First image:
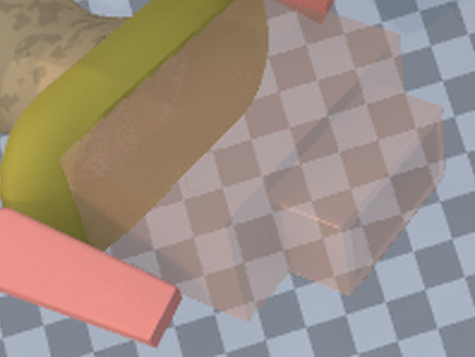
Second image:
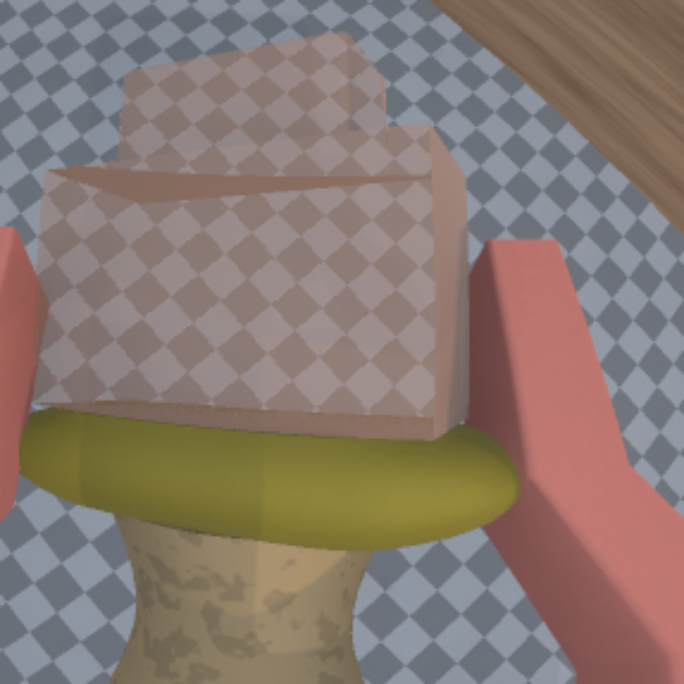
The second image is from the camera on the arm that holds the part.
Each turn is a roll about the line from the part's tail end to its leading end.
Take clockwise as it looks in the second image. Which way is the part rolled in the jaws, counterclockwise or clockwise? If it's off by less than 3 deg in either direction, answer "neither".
Counterclockwise
